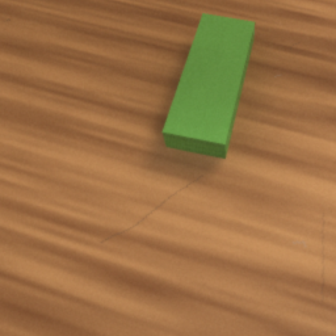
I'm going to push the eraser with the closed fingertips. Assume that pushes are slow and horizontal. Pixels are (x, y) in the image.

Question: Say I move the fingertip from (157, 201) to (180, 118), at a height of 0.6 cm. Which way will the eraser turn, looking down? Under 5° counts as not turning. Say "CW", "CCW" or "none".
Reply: CW
